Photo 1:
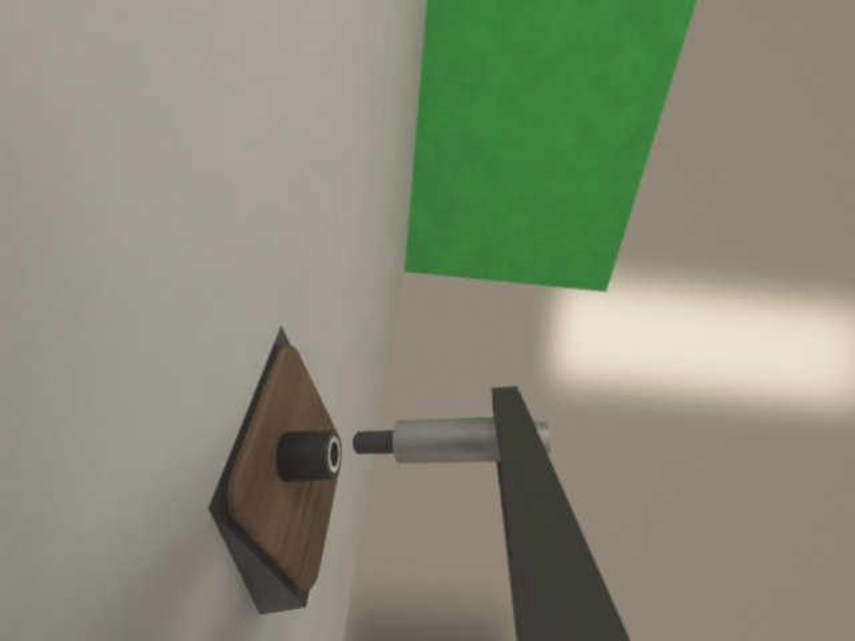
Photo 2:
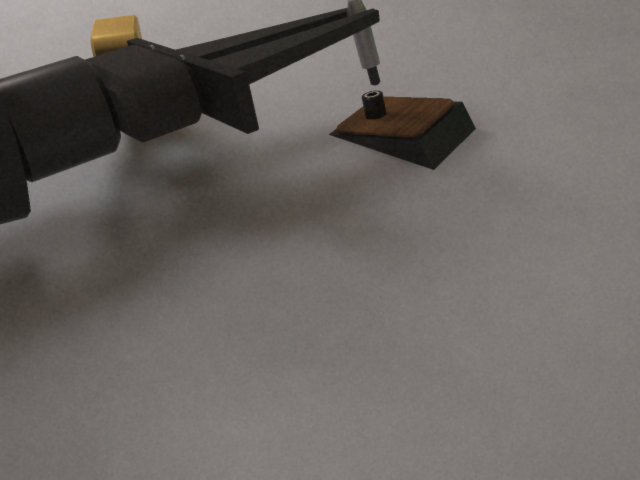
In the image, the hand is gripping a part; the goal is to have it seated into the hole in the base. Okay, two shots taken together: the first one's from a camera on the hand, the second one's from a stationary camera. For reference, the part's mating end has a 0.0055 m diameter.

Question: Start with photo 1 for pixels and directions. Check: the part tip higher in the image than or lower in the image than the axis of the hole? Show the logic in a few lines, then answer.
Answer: Leading end at (355, 442), hole at (334, 454)
Gap along the axis ≈ 4.3 mm
Pushed straight in, it lands at (338, 443)
Its miss has a component of 10.4 px up in the image
Scale that way ≈ 4.27 px/mm
Offset = 10.4 / 4.27 = 2.4 mm
Final answer: Higher

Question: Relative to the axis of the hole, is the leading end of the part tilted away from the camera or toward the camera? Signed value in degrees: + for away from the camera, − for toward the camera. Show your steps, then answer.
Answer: If it were straight, the part would be seen about 73° from end-on
It's seen about 69° from end-on
Its back end leans 73 - 69 = 4° toward the camera, so its leading end points away from the camera
Final answer: 4

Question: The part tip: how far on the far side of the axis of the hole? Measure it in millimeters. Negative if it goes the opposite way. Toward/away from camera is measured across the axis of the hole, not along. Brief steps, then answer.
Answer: Photo 1: leading end at (355, 442), hole at (334, 454)
Photo 2: leading end at (375, 84), hole at (371, 94)
Let g be the gap along the axis, d the offset away from photo 1's camera, and s the offset downward in photo 1
s ≈ -2.4 mm
In photo 1 it looks 5.1 mm out along the axis: 0.94 g + 0.33 d = 5.1
In photo 2 it looks 3.1 mm across the axis (right is positive): 1.0 d - 0.04 s = 3.1
Solving: g = 4.4 mm, d = 3.0 mm
Final answer: 3.0
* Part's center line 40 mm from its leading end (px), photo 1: (521, 438)
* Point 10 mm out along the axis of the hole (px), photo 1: (375, 452)
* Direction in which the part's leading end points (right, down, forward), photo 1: [-0.98, 0.08, 0.21]
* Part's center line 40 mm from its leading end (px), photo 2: (356, 10)
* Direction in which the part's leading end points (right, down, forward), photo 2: [0.28, 0.81, 0.51]
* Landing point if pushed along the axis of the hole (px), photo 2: (377, 91)
